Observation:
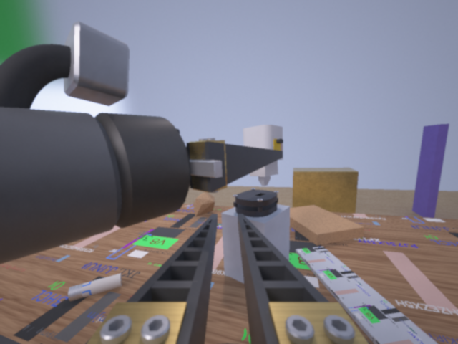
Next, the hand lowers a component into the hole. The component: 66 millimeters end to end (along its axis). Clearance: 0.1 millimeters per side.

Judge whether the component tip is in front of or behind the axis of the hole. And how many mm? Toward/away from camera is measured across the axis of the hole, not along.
Hard to tell from this view: probably between 9 mm in front and 11 mm behind. A closer look or another angle would help.
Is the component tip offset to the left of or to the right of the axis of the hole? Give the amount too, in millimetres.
5 mm right
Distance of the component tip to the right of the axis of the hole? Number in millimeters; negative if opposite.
+5
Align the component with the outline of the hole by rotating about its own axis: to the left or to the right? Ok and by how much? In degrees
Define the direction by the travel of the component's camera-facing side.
Can't tell exactly from this view: somewhere between 15.0° left and 23.0° right. A closer look or another angle would help.
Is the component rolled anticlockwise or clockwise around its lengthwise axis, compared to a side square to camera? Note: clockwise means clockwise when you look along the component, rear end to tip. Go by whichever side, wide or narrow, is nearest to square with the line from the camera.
clockwise
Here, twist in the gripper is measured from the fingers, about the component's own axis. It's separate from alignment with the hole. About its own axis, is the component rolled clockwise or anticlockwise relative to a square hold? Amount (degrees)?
Hard to tell from this view: somewhere between 9.0° clockwise and 30.0° anticlockwise. A closer look or another angle would help.
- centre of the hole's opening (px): [260, 194]
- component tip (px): [264, 185]
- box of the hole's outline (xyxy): [254, 192, 266, 196]
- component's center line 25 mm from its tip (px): [263, 164]
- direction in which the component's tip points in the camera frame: [0.05, 0.99, 0.11]
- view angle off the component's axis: 82.5°
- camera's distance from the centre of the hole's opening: 24.1 cm
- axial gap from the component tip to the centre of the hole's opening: 11 mm
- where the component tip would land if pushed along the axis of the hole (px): [264, 194]
